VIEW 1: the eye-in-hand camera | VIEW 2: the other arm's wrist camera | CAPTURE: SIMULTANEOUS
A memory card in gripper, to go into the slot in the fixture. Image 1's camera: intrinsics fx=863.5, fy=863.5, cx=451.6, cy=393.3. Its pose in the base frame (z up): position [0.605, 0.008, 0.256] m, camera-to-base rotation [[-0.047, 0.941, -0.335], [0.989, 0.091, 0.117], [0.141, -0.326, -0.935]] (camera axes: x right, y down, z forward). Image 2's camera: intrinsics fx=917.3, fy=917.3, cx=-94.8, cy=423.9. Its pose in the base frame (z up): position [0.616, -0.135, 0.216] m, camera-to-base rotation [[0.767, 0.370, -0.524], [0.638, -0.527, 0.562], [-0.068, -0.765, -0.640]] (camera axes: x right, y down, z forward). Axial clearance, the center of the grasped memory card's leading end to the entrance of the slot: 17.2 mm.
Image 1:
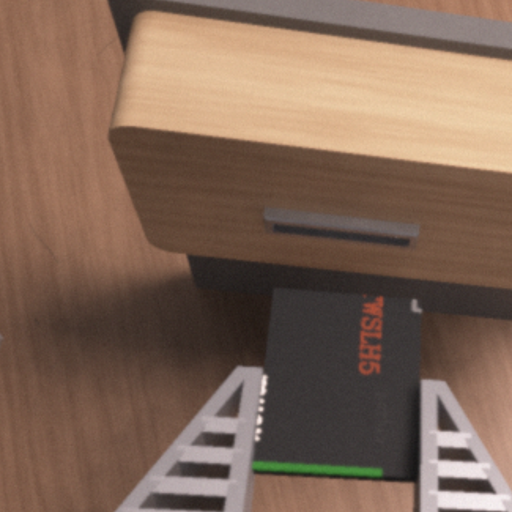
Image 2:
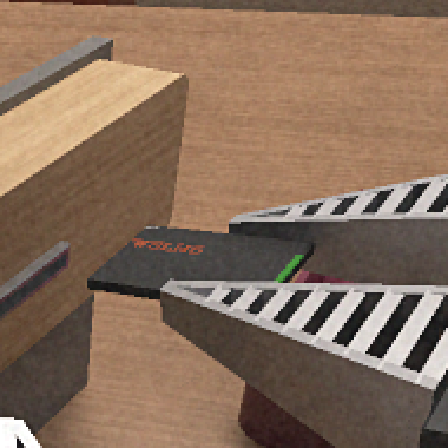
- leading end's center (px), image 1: (348, 296)
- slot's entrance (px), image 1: (341, 235)
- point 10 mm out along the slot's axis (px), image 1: (336, 284)
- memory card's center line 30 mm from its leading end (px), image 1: (336, 464)
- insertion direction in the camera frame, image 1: [0.05, -0.94, 0.34]
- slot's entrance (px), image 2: (34, 283)
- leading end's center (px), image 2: (118, 255)
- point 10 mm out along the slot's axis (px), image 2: (76, 298)
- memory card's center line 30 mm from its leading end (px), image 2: (277, 276)
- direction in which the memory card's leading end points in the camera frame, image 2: [-0.76, -0.23, 0.61]
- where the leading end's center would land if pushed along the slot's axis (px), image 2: (42, 232)
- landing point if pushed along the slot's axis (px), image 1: (357, 205)

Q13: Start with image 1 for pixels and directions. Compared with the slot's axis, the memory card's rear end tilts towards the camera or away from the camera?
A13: towards

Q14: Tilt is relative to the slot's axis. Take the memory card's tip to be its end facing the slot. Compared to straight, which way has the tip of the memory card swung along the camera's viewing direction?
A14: Away from the camera

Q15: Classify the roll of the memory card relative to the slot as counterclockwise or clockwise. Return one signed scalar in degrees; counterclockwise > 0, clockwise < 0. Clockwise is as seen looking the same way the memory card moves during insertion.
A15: 0.0

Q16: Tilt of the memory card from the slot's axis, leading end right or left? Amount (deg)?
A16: left, 1.2°

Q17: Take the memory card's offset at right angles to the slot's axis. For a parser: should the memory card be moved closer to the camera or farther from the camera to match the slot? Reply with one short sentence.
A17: It should be moved farther from the camera.

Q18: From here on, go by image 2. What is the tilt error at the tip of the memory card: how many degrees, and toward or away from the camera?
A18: 4.1° away from the camera

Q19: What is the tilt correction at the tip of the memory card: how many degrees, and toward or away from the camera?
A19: 4.1° toward the camera

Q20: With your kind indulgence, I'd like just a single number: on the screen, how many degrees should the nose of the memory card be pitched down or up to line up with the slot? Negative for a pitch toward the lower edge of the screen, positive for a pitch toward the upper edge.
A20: +8.4°

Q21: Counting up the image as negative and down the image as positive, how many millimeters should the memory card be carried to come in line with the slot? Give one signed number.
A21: +10.2 mm
